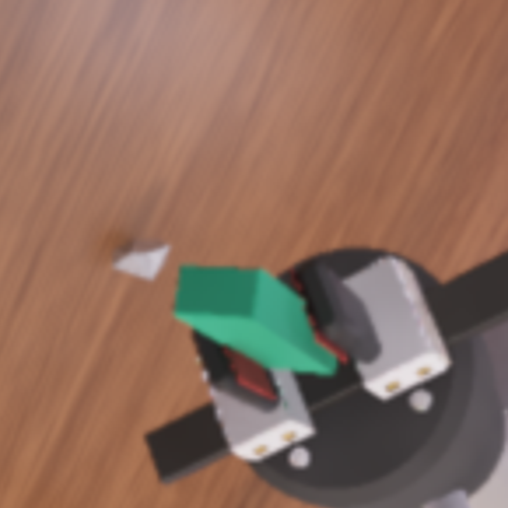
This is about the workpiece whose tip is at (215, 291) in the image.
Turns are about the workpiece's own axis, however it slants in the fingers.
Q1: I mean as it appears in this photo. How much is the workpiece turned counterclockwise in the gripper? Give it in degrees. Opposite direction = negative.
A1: -31

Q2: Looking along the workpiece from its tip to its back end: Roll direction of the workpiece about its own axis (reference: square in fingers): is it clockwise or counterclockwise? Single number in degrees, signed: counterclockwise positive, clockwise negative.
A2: -31
